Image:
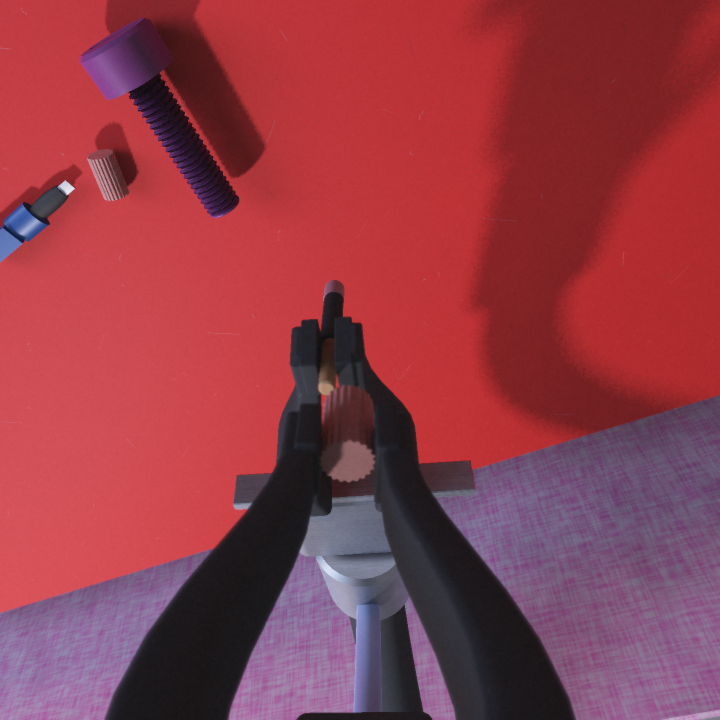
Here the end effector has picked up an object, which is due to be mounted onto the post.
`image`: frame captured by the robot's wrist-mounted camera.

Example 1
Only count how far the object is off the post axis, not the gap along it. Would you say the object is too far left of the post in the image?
No
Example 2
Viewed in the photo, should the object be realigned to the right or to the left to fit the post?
Left
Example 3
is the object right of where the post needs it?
yes
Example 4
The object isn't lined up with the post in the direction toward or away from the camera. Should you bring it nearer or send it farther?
Farther
